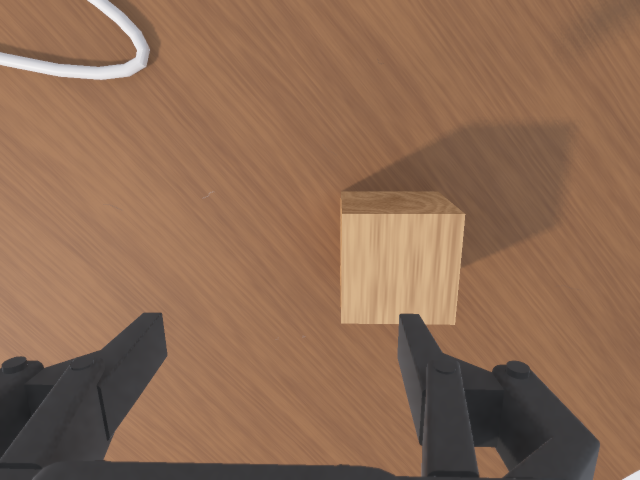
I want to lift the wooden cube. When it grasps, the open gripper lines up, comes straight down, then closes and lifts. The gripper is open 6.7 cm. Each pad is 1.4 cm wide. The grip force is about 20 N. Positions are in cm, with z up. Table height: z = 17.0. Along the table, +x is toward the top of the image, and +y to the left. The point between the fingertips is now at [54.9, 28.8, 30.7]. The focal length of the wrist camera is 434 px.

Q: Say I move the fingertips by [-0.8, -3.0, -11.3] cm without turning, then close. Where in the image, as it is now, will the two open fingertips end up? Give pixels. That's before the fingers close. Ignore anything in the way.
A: [300, 243] and [425, 243]

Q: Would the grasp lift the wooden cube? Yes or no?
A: No

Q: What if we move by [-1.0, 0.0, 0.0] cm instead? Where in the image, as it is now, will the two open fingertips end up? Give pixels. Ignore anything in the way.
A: [168, 364] and [396, 366]

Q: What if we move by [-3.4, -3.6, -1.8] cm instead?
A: [297, 396] and [491, 398]

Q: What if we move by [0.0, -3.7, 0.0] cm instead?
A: [293, 337] and [531, 338]

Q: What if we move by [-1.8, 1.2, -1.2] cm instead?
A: [148, 364] and [353, 366]

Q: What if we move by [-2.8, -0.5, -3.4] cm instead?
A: [218, 354] and [394, 356]

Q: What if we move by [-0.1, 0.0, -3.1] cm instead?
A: [197, 293] and [386, 294]

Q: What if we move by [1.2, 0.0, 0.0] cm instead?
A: [160, 295] and [400, 295]
